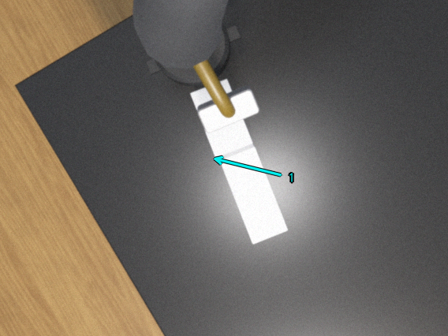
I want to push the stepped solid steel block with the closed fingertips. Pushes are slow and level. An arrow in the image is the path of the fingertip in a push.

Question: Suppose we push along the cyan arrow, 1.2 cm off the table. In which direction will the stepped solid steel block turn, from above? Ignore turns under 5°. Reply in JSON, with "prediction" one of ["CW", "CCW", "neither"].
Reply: {"prediction": "CW"}
